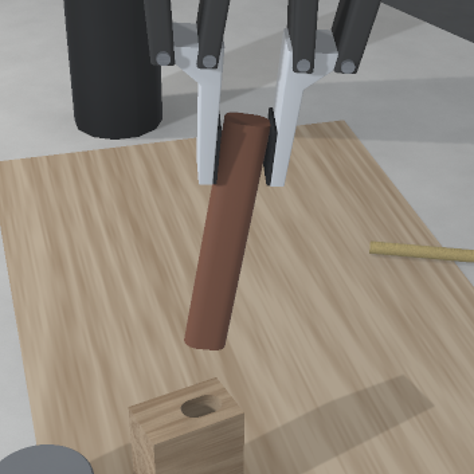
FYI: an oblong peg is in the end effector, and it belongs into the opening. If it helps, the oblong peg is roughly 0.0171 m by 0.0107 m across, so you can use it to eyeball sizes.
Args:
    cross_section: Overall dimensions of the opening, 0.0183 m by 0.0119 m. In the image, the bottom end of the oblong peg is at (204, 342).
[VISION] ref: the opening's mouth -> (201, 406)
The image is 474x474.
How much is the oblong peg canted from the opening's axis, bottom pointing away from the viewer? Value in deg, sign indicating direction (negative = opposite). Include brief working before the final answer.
Bottom at (204, 342)
50 mm back along its center line: (225, 236)
If it were straight, that would be at (202, 238)
The difference has a component of 3.7 px away from the viewer
At about 1.42 px/mm, that's 3.7 / 1.42 = 2.6 mm
Its back end leans asin(2.6 / 50) = 3° that way, so its bottom points toward the viewer
Final answer: -3

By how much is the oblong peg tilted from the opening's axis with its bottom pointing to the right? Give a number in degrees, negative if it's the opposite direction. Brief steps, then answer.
Bottom at (204, 342)
50 mm back along its center line: (225, 236)
If it were straight, that would be at (202, 238)
The difference has a component of 22.5 px to the right
At about 2.62 px/mm, that's 22.5 / 2.62 = 8.6 mm
Its back end leans asin(8.6 / 50) = 10° that way, so its bottom points to the left
Final answer: -10

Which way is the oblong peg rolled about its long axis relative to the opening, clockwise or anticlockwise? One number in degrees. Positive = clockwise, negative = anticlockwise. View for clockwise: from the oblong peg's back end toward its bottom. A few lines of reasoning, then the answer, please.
Across its bottom, its midline runs from (184, 340) to (225, 343)
Matched to the opening, that would run from (186, 345) to (222, 339)
So it's rolled about 23° clockwise
Final answer: 23

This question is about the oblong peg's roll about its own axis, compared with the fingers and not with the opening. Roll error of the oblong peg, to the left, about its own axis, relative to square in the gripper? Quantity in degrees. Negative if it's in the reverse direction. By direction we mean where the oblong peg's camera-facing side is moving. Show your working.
Across its bottom, its midline runs from (184, 340) to (225, 343)
Square in the fingers, that would run from (184, 340) to (225, 343)
So it's rolled about 0°
Final answer: 0

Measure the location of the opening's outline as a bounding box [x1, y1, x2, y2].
[180, 394, 221, 417]

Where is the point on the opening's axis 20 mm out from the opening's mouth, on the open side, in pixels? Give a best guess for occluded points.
(200, 370)

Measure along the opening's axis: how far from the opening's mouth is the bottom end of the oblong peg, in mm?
34.4 mm

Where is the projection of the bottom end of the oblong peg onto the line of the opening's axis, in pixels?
(200, 343)

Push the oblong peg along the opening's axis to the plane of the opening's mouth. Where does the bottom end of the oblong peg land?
(205, 404)

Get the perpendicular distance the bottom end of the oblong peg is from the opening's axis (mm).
2.0
